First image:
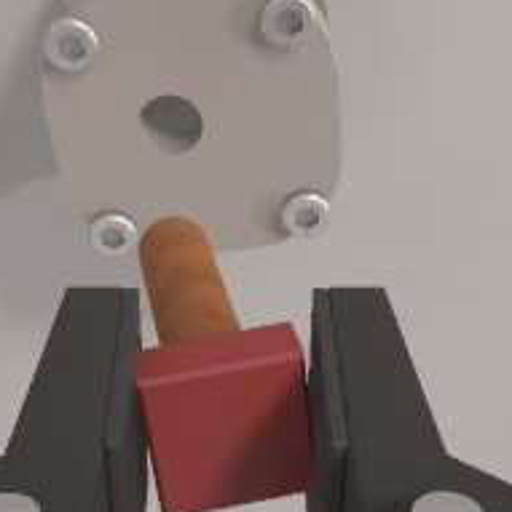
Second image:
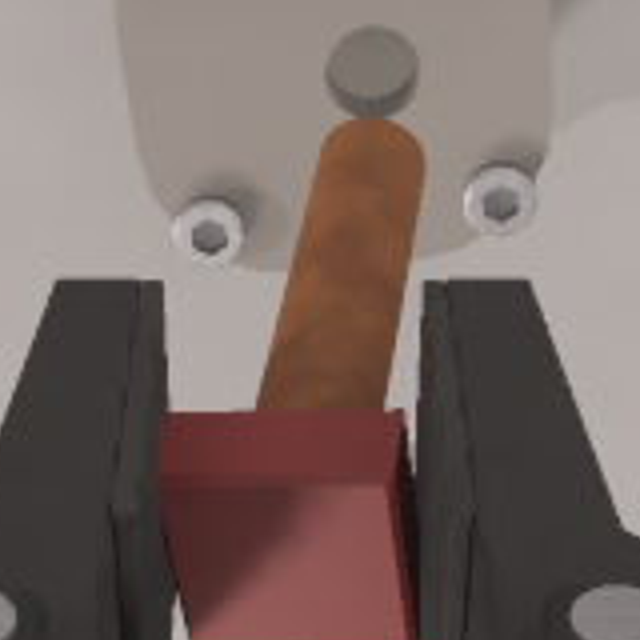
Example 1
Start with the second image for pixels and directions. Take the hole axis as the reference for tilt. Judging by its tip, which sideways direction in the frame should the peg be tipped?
Left
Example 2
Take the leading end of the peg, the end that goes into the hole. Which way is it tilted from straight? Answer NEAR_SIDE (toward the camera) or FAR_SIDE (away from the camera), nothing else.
NEAR_SIDE
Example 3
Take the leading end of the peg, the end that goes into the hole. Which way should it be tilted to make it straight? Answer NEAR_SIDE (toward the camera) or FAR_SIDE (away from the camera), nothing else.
FAR_SIDE
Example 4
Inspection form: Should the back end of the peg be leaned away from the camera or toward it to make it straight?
The back end should be leaned 10° toward the camera.
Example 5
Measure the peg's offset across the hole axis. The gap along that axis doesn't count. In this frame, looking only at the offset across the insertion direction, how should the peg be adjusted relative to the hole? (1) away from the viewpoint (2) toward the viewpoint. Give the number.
1
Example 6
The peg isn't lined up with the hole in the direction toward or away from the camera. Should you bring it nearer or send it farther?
Farther
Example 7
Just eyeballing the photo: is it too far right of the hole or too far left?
It's too far left.
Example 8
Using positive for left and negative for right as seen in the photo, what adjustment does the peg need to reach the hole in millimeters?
-1 mm
